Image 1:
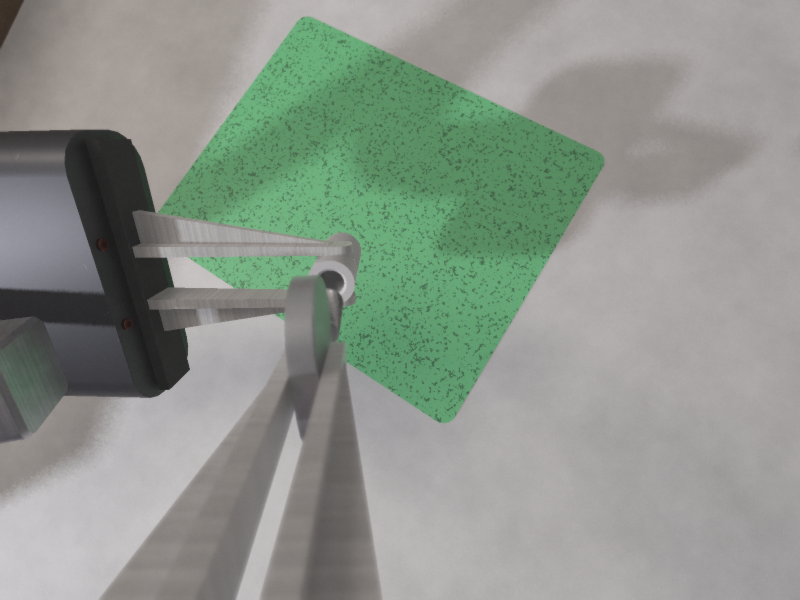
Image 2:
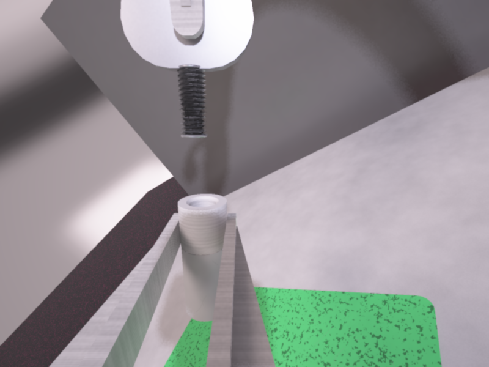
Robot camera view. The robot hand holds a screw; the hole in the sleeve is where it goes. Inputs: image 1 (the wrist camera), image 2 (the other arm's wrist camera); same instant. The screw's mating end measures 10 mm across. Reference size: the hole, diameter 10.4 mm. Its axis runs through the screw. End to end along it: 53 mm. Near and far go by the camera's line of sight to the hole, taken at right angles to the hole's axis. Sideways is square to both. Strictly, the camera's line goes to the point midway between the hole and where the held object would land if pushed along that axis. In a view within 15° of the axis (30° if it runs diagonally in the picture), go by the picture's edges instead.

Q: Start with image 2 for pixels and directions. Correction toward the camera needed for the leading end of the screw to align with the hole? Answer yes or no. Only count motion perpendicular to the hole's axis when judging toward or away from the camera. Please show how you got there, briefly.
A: Image 2: tip at (194, 136), hole at (202, 201)
Image 1: tip at (329, 301), hole at (330, 283)
Let g be the gap along the axis, d the offset away from image 2's camera, and s the offset to the right in image 2
s ≈ -1.9 mm
In image 2 it looks 24.1 mm out along the axis: 0.94 g + 0.33 d = 24.1
In image 1 it looks 1.5 mm across the axis (right is positive): 0.83 d + 0.56 s = 1.5
Solving: g = 24.6 mm, d = 3.1 mm
=> Yes
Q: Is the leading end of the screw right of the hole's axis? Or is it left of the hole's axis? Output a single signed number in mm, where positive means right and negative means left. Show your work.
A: Tip at (194, 136), hole at (202, 201)
Gap along the axis ≈ 24.5 mm
Pushed straight in, it lands at (197, 199)
Its miss has a component of 4.9 px left
Scale that way ≈ 2.57 px/mm
Offset = 4.9 / 2.57 = 1.9 mm
=> -1.9
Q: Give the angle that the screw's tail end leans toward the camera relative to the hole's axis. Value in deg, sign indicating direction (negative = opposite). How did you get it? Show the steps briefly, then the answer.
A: Tip at (194, 136)
30 mm back along its center line: (190, 48)
If it were straight, that would be at (189, 47)
The difference has a component of 0.8 px away from the camera
At about 0.75 px/mm, that's 0.8 / 0.75 = 1.1 mm
Its tail end leans asin(1.1 / 30) = 2° that way, so its tip points toward the camera
=> -2
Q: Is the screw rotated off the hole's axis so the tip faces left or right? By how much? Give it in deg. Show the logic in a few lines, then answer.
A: Tip at (194, 136)
30 mm back along its center line: (190, 48)
If it were straight, that would be at (189, 47)
The difference has a component of 0.8 px right
At about 2.99 px/mm, that's 0.8 / 2.99 = 0.3 mm
Its tail end leans asin(0.3 / 30) = 1° that way, so its tip points left
=> 1 deg left
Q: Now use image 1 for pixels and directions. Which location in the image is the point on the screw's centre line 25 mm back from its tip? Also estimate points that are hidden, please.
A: (320, 336)
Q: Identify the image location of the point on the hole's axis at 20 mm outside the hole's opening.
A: (323, 303)
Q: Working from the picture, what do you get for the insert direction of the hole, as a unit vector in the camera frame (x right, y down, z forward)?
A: [-0.04, -0.38, 0.92]
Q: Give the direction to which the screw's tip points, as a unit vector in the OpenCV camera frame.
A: [-0.07, -0.38, 0.92]
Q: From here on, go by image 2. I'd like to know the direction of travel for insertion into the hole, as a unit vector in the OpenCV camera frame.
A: [0.00, 0.96, 0.27]
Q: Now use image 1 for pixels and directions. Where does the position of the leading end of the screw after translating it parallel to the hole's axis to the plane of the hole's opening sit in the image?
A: (336, 277)
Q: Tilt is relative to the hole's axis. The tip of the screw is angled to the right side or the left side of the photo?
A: It is angled to the left side.
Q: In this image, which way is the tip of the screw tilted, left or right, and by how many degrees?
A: Left, 2 degrees
